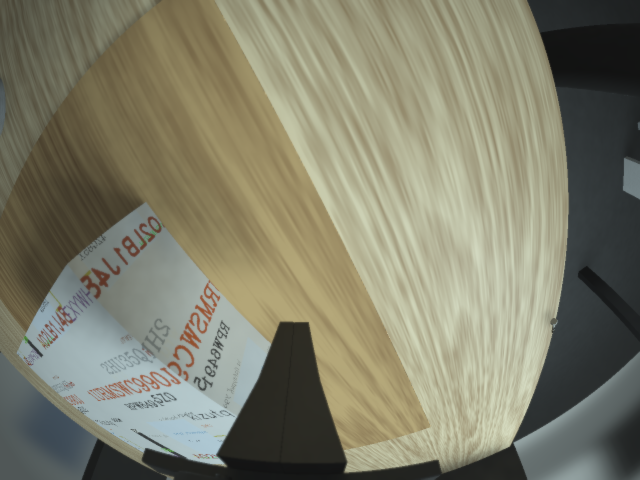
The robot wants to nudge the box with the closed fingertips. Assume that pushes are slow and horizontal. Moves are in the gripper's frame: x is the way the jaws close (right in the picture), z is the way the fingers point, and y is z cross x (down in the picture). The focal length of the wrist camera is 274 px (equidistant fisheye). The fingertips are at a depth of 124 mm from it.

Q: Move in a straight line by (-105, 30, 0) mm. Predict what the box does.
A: It slides, and turns counterclockwise by about 15° (seen from above).
